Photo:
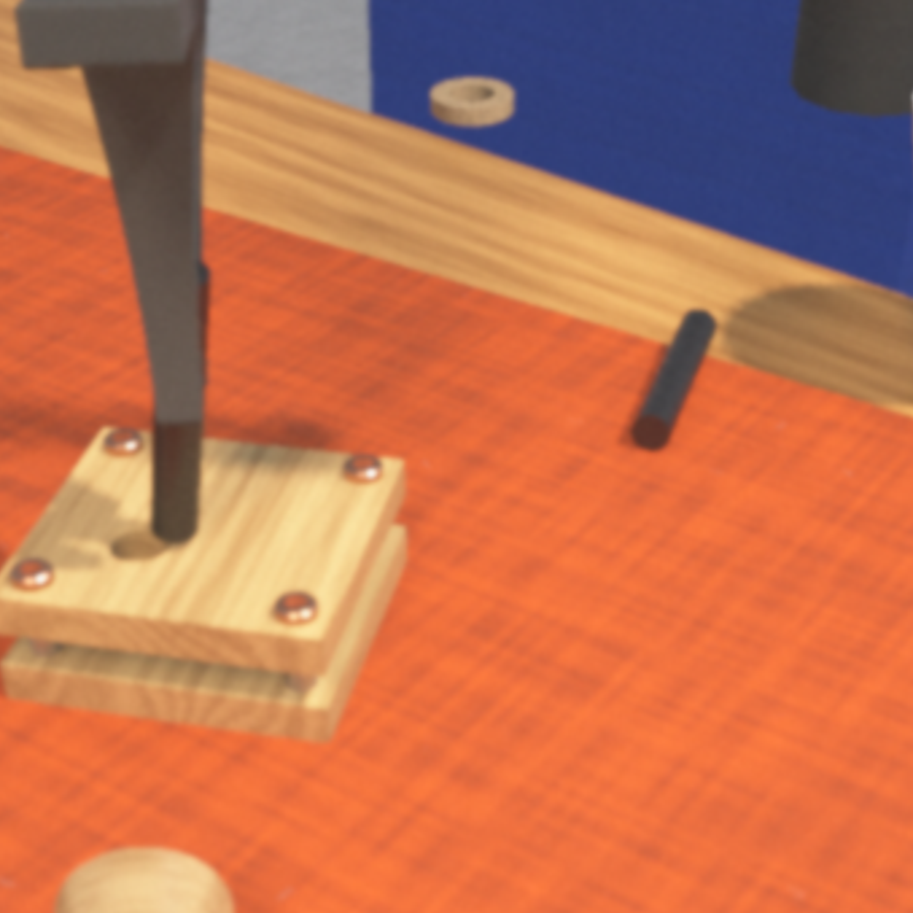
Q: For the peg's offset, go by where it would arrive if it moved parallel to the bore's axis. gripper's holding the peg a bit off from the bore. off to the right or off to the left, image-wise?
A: to the right
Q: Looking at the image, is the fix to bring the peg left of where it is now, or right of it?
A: The fix is to bring it left.
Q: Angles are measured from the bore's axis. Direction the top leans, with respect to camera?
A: Toward the camera.
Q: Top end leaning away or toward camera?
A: toward
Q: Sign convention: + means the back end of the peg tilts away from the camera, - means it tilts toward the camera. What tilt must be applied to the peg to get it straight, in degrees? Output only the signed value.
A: +9
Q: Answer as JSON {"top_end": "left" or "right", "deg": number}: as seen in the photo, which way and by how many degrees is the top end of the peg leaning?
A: {"top_end": "right", "deg": 7}
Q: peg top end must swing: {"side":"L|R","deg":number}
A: {"side":"L","deg":7}
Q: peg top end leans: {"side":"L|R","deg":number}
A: {"side":"R","deg":7}
